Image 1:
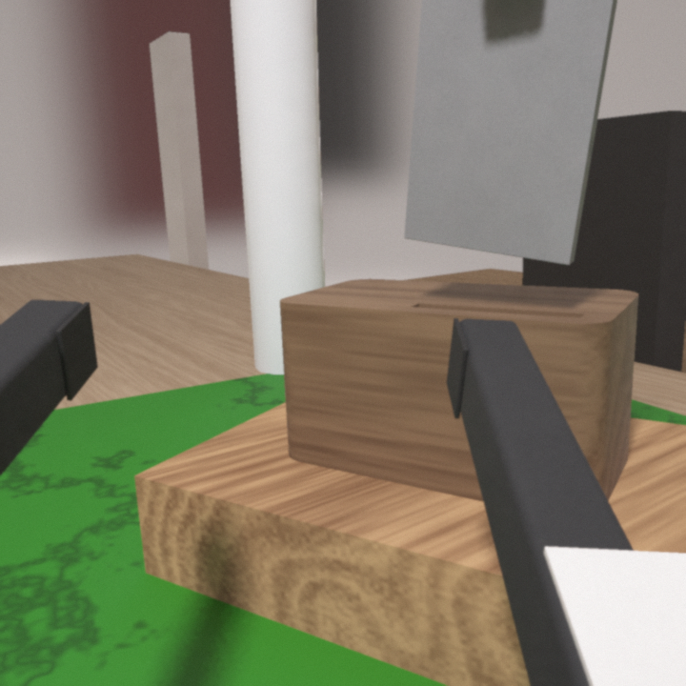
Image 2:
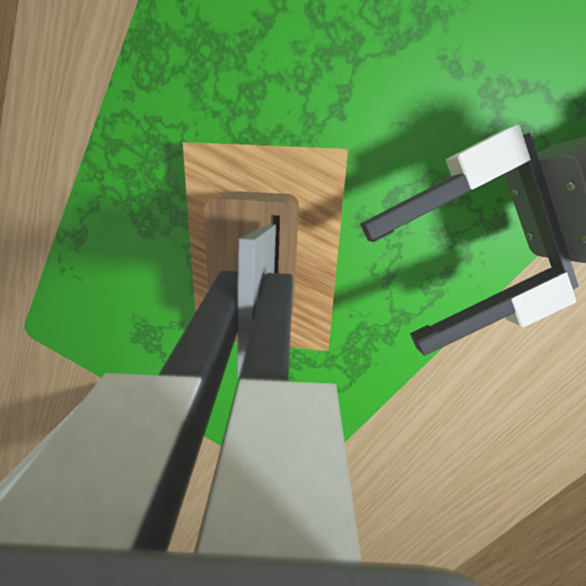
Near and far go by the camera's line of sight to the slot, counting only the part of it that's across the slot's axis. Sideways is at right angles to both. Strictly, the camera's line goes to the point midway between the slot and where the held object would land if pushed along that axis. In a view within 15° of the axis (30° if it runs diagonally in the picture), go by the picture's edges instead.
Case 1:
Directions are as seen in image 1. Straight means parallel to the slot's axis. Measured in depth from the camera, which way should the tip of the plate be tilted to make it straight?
Toward the camera
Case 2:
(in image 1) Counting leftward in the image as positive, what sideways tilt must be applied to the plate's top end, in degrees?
6.0°
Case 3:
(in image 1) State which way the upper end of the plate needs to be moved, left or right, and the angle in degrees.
Left, 6.0 degrees
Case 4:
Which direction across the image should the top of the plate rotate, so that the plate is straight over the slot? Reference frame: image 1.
Left
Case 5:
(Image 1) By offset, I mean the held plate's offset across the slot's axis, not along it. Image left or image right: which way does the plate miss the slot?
Image left
